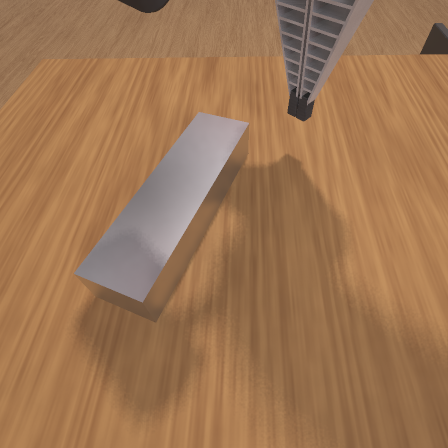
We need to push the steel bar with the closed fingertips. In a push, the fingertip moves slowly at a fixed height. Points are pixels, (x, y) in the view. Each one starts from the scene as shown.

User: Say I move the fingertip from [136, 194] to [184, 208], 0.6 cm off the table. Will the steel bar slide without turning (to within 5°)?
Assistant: Yes.

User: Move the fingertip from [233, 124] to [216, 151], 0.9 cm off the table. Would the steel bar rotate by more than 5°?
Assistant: No

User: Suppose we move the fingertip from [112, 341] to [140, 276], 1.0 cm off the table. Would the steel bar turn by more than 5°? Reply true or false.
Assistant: false

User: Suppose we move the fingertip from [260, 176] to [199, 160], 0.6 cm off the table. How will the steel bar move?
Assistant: It slides, and turns counterclockwise by about 25° (seen from above).

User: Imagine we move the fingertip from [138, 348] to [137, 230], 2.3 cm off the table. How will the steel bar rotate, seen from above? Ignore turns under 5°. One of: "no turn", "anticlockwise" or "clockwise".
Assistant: clockwise

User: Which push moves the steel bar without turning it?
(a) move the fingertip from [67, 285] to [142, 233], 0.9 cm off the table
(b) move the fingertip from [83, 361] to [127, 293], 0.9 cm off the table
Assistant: (b)

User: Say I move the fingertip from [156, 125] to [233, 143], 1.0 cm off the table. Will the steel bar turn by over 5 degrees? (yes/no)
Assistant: yes

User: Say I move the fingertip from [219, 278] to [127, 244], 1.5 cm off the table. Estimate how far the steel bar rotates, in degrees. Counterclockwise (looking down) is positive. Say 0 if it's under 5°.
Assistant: -28

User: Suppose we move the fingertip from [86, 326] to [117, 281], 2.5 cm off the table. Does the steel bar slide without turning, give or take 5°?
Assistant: Yes.

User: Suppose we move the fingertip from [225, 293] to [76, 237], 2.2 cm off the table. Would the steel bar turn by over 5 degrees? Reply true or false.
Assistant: true

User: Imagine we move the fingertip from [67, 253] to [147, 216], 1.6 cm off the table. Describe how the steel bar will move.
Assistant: It slides, and turns counterclockwise by about 10° (seen from above).

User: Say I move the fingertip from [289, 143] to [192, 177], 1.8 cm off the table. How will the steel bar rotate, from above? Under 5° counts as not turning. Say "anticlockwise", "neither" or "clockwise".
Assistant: anticlockwise

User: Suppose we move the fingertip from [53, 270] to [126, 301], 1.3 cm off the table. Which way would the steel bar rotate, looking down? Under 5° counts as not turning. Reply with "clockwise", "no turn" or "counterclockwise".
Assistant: counterclockwise

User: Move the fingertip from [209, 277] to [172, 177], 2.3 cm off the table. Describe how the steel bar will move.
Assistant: It slides, and turns clockwise by about 20° (seen from above).
